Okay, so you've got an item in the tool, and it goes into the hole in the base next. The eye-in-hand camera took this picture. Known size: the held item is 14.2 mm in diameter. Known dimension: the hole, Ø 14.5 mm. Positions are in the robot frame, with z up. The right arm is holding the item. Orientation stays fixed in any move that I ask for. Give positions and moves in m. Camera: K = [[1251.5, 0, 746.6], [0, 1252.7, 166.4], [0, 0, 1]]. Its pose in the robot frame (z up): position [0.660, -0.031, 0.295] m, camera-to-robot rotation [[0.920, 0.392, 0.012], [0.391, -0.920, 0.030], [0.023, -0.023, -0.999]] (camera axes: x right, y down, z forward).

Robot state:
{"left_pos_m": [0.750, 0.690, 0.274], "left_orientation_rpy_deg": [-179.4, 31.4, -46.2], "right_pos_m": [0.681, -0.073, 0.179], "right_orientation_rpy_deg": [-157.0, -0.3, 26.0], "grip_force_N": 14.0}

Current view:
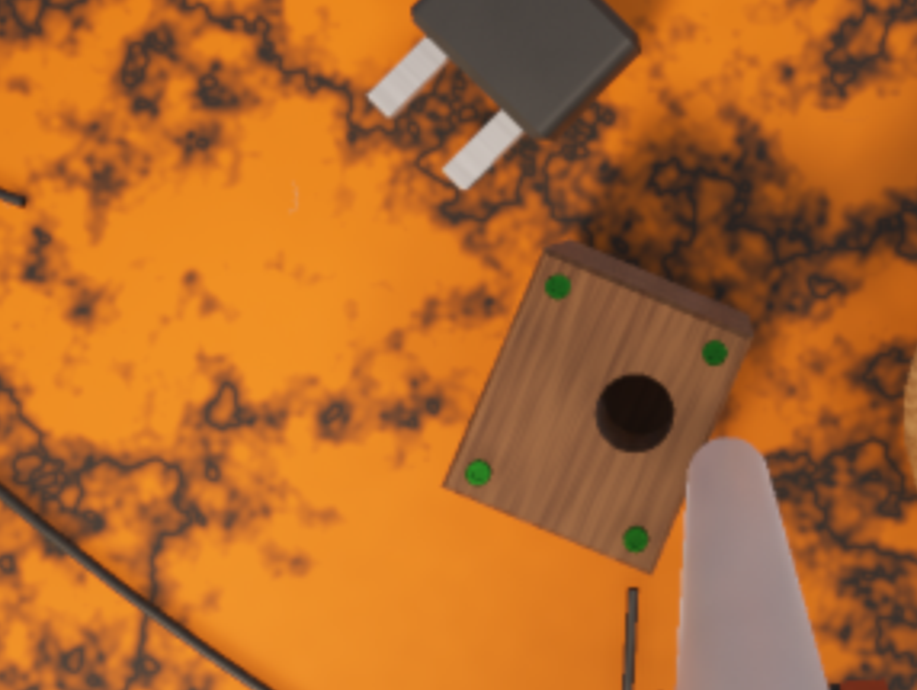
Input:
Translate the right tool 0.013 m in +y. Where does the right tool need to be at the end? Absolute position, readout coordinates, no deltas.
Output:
[0.681, -0.060, 0.179]
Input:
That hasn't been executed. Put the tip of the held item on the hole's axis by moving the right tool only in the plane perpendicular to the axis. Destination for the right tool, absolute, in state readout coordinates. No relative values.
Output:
[0.662, -0.071, 0.179]
